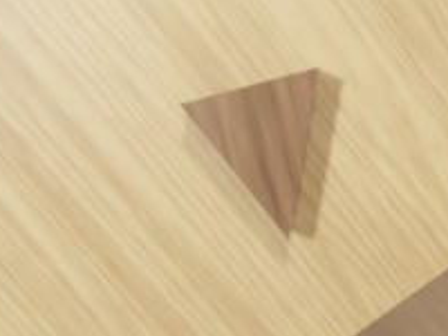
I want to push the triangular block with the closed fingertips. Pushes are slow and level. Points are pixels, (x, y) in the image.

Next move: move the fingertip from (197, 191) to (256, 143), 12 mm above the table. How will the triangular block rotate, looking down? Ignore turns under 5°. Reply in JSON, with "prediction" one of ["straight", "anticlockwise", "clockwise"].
{"prediction": "straight"}
